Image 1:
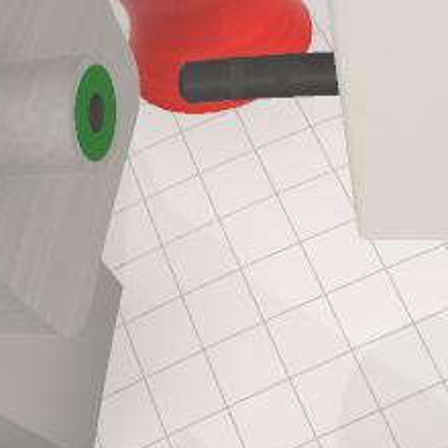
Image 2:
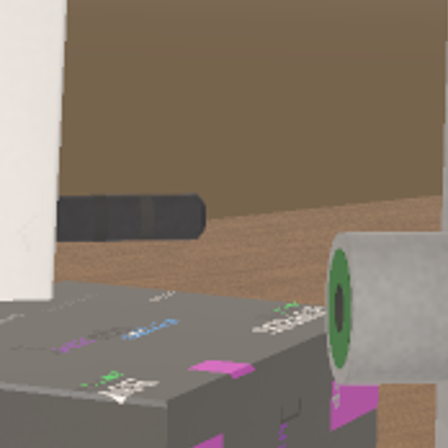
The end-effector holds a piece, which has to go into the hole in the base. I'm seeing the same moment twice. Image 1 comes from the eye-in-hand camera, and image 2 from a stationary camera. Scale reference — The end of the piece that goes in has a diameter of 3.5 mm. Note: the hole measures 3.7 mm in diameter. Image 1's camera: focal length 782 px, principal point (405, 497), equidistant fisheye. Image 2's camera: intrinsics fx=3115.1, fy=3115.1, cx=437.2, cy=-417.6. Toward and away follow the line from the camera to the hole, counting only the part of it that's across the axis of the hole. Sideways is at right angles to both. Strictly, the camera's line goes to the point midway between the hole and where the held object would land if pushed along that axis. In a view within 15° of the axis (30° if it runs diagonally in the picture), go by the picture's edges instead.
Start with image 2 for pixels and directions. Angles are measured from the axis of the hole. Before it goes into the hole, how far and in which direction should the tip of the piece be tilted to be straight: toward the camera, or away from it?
5° toward the camera
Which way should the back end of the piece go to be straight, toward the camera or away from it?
Away from the camera, by 5°.
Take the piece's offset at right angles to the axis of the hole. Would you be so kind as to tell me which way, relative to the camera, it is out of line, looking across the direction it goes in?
Away from the camera
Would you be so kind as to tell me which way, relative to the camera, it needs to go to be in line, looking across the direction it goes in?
Toward the camera
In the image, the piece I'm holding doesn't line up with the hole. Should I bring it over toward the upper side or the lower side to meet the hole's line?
lower
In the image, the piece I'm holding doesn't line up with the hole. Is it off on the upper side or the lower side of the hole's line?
upper
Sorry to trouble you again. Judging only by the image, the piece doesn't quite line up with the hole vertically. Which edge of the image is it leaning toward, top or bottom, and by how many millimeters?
Top, 7 mm
